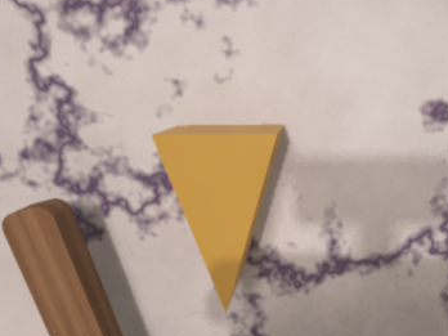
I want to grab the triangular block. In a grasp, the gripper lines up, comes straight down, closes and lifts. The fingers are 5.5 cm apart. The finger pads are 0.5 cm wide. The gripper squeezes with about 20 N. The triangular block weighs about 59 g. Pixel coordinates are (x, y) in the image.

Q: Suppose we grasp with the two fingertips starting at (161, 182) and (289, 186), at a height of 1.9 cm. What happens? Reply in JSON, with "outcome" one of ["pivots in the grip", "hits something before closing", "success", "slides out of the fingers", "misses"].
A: {"outcome": "success"}
